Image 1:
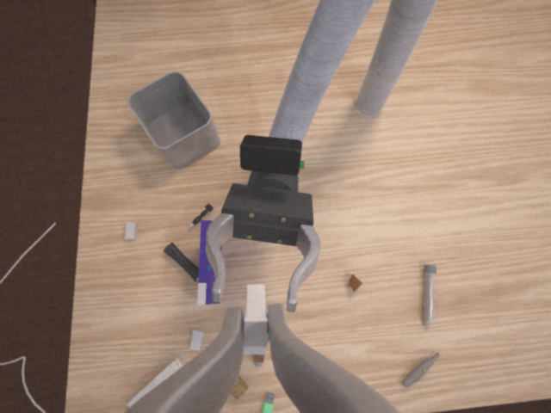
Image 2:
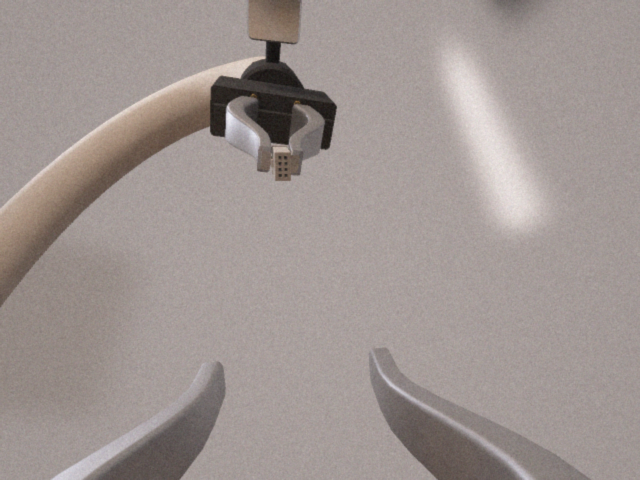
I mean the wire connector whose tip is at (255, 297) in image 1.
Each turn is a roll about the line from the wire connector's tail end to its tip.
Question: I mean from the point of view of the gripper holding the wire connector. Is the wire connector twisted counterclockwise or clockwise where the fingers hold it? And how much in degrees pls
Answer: Clockwise, 7°
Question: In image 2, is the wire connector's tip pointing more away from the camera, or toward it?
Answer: Toward
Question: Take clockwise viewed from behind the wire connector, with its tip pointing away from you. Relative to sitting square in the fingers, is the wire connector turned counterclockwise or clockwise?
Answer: Clockwise
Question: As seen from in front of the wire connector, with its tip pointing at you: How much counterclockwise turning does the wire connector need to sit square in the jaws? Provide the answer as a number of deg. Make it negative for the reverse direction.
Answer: -7
